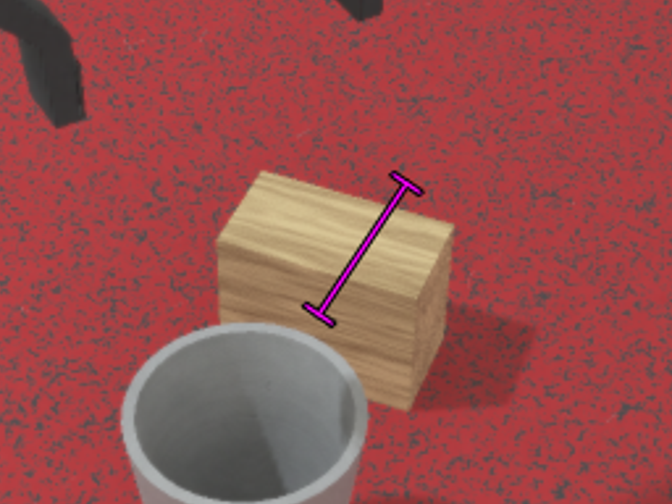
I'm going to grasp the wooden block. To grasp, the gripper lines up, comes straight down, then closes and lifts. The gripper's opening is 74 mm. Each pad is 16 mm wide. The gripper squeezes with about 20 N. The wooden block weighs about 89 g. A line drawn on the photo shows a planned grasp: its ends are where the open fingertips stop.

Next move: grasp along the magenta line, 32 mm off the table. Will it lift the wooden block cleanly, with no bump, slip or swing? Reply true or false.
false
